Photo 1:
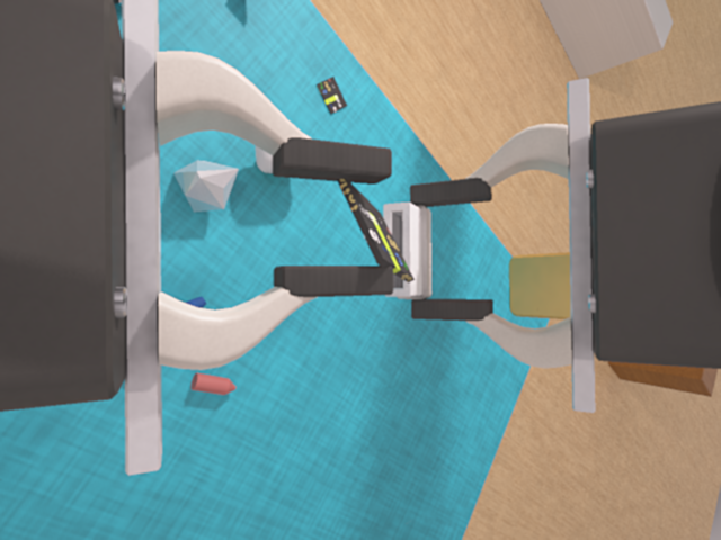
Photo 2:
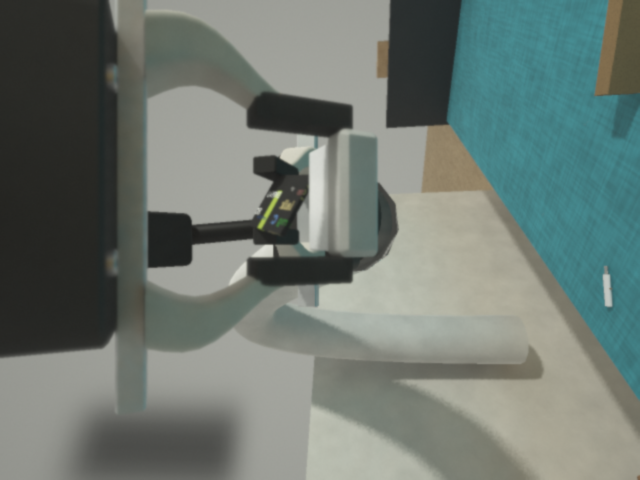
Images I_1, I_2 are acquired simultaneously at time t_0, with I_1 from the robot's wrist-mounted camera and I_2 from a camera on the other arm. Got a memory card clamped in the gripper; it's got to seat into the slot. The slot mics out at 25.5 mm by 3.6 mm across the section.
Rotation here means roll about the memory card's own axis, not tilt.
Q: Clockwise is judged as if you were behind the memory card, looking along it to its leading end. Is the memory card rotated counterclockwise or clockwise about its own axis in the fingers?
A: Counterclockwise
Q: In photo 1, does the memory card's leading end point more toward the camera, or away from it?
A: Away
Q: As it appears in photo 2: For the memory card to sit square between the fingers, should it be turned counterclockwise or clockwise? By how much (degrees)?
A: 28° counterclockwise
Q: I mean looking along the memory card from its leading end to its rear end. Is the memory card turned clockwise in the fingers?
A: Yes
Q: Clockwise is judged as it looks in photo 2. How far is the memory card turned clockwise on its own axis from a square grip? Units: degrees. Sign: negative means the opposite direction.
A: 28
